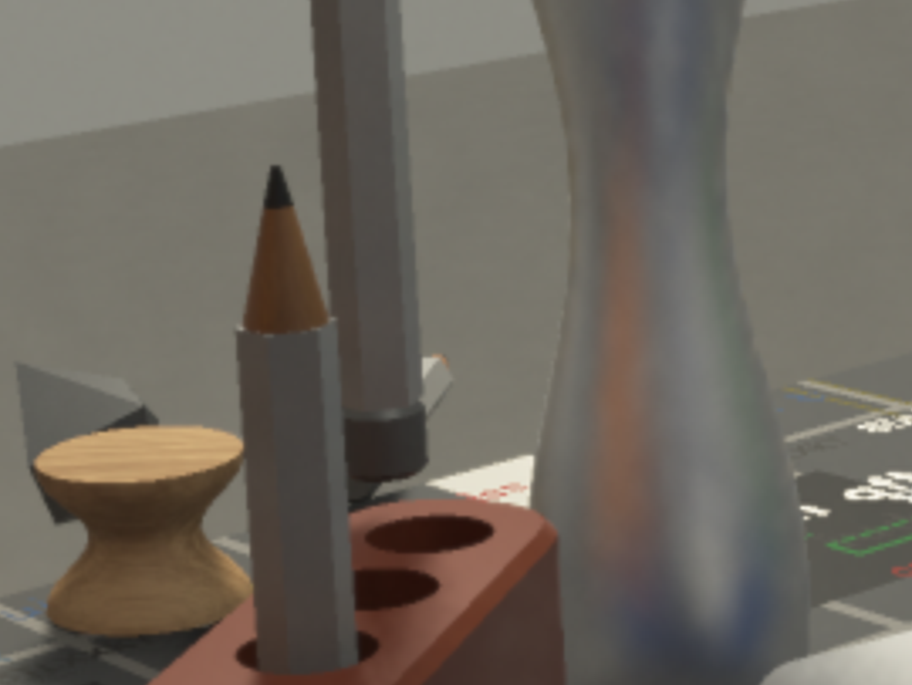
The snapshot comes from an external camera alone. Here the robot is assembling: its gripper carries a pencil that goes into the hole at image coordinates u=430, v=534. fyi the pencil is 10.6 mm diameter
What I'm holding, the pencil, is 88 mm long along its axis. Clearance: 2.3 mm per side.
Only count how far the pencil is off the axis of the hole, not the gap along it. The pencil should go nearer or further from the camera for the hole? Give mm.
Nearer, 8.3 mm.

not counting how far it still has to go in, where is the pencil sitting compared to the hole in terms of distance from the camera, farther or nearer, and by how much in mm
farther, 8.3 mm

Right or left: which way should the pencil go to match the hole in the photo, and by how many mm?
Right, 4.9 mm
